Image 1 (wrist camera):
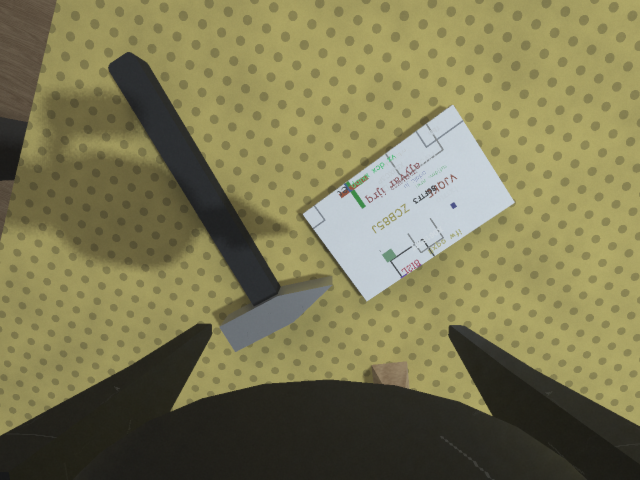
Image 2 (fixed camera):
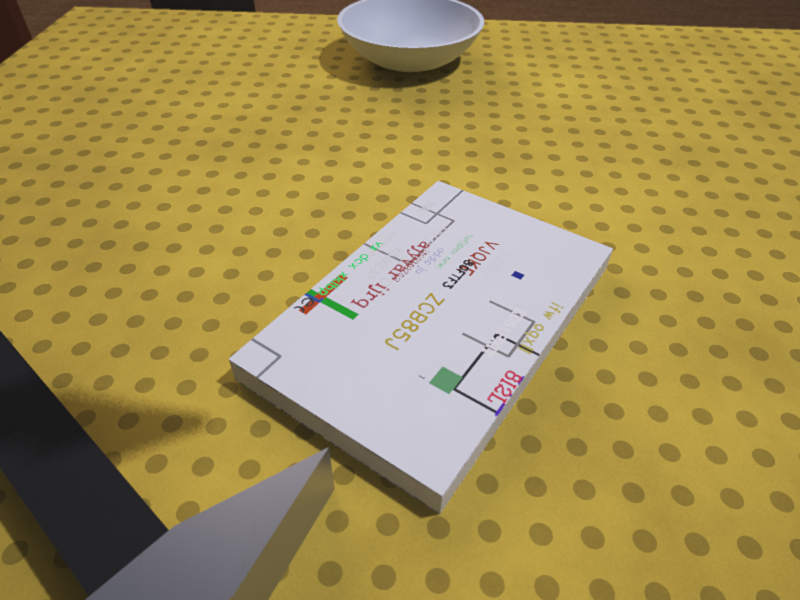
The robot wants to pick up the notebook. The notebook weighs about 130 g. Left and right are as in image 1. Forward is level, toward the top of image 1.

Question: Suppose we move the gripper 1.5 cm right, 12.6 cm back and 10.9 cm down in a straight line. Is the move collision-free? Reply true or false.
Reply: true
